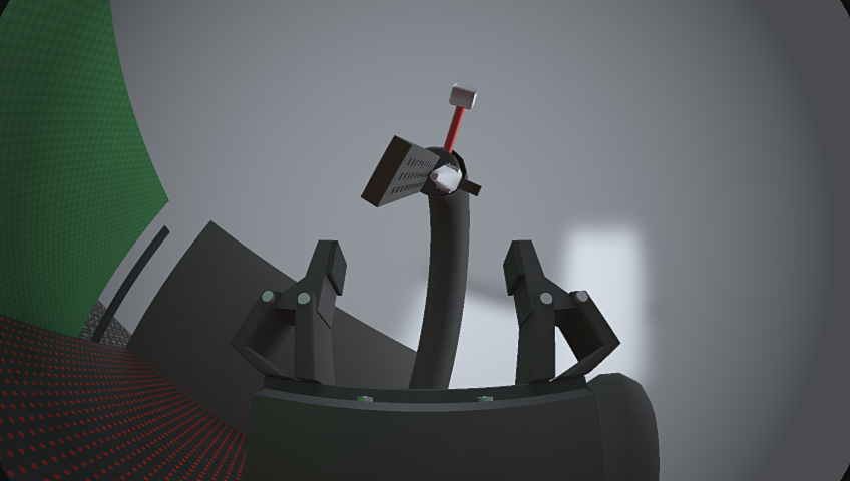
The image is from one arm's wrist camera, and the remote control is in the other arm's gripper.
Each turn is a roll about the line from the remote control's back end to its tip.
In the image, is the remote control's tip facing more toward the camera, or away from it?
toward
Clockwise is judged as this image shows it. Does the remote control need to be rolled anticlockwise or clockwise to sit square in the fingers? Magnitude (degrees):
9 deg anticlockwise
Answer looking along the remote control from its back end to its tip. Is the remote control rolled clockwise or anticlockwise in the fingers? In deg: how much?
9 deg anticlockwise
